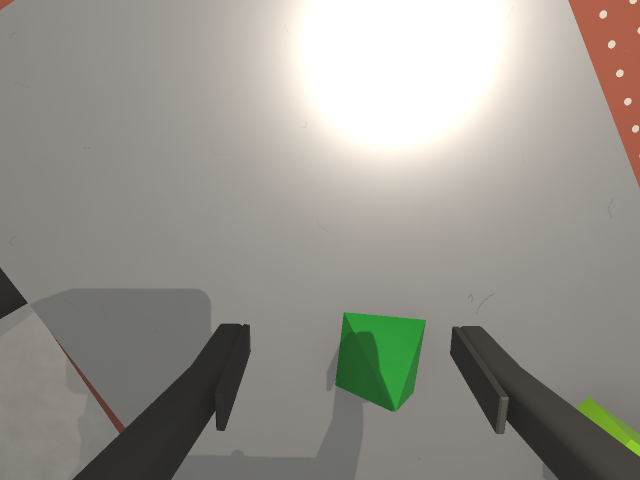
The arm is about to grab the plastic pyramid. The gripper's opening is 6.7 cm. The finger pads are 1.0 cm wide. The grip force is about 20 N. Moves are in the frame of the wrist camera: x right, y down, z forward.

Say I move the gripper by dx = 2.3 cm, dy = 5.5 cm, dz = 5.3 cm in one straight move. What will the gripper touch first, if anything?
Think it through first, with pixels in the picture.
Path of the gripper's tip: (350, 338) to (393, 431)
Height above the table: 13.2 cm to 9.4 cm
Nothing is in the way.
Answer: Nothing

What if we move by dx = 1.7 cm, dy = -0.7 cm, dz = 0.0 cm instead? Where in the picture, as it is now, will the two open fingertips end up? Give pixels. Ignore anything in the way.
(302, 316) and (502, 318)
